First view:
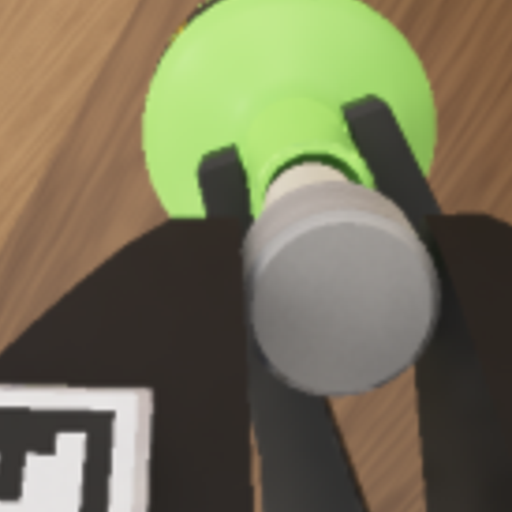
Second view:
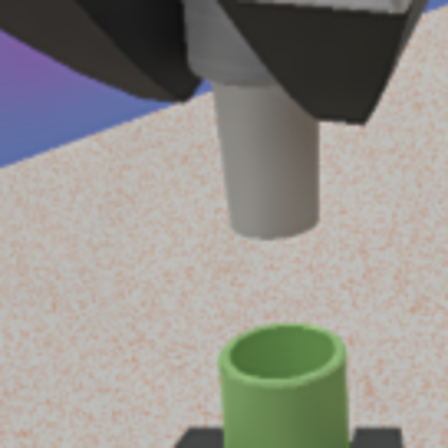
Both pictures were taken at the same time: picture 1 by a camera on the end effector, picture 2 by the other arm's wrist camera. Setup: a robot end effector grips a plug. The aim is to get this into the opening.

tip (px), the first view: [311, 210]
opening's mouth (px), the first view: [314, 202]
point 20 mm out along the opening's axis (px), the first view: [329, 245]
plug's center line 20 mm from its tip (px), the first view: [327, 261]
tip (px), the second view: [274, 221]
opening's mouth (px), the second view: [282, 351]
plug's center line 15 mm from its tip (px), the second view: [268, 116]
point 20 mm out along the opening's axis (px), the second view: [274, 217]
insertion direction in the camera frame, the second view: [0.00, 0.94, 0.34]
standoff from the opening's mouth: 17.6 mm
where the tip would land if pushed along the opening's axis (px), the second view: [281, 336]
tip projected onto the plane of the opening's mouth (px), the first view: [300, 176]
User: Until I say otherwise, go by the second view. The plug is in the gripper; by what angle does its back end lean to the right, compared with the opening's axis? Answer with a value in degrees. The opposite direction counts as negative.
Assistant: 0
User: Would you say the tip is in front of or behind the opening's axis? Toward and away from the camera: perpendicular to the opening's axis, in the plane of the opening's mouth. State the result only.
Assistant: behind
